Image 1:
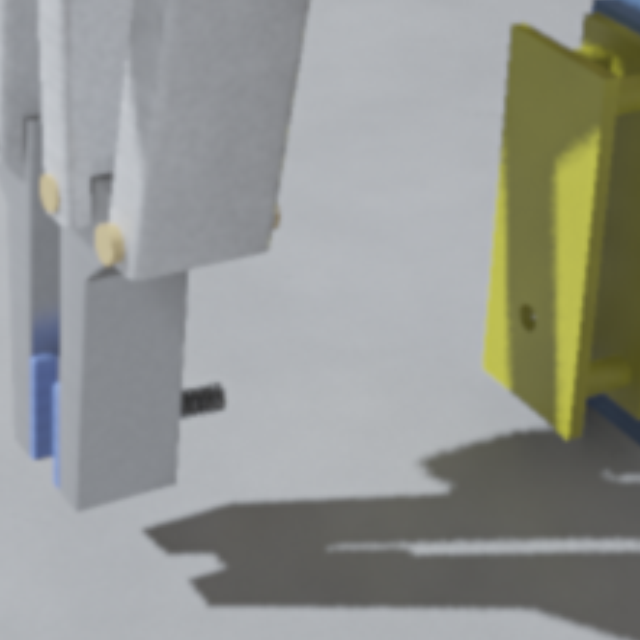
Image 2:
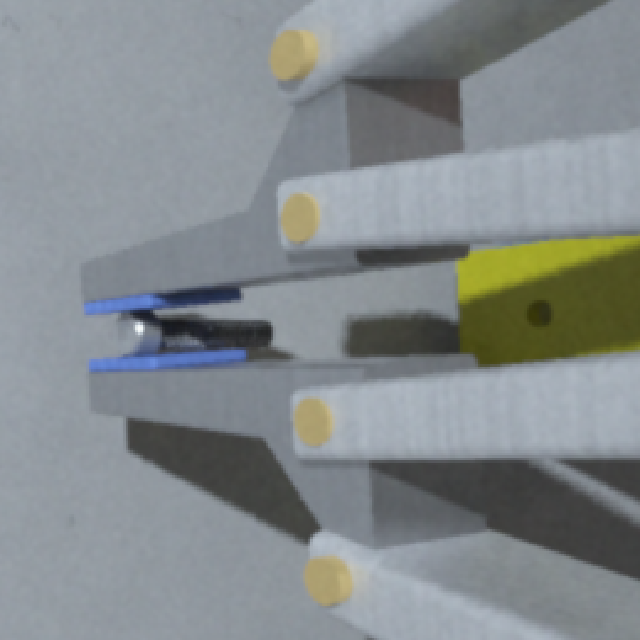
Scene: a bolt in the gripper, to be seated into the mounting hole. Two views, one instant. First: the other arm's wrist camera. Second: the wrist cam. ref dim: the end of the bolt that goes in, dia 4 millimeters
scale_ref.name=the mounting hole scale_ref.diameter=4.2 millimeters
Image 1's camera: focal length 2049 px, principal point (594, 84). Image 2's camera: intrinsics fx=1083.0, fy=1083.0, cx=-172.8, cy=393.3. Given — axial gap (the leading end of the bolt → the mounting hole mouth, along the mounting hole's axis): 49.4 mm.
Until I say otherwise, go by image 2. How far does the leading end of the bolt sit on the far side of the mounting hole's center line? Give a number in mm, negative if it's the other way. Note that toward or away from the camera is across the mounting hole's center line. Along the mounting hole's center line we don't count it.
0

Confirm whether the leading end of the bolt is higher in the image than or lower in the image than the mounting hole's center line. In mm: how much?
lower, 1 mm

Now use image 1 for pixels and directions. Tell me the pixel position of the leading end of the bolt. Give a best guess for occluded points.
(221, 396)

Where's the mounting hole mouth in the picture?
(527, 317)

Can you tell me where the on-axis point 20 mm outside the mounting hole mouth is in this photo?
(409, 346)

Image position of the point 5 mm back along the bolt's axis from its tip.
(185, 404)

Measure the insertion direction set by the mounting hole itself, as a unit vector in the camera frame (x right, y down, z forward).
[0.81, -0.14, 0.57]

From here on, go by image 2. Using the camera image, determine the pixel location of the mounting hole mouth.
(539, 314)

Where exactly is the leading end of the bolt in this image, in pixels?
(264, 334)

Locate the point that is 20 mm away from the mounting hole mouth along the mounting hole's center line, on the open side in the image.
(434, 319)

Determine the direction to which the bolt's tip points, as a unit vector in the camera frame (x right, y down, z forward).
[0.95, -0.01, 0.31]

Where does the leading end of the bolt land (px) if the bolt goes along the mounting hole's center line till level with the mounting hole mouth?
(539, 320)

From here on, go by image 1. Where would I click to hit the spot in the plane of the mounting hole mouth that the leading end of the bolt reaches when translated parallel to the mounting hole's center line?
(531, 321)
